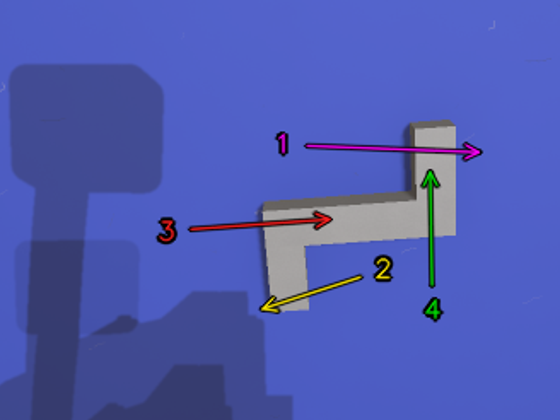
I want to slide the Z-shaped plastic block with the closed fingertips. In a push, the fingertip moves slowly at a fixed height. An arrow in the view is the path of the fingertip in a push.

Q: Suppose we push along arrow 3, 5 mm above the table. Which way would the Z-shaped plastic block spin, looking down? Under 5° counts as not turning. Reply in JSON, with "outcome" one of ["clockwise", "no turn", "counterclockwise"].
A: {"outcome": "no turn"}
